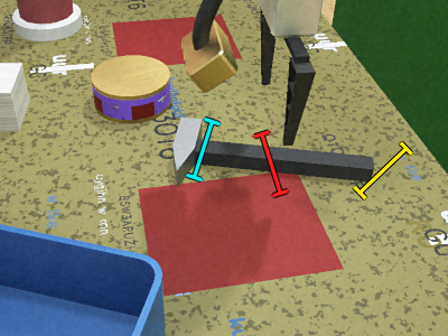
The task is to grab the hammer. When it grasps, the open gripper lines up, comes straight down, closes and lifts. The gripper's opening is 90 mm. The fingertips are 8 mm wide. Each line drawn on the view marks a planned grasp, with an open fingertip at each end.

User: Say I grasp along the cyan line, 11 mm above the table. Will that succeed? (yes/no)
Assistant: yes
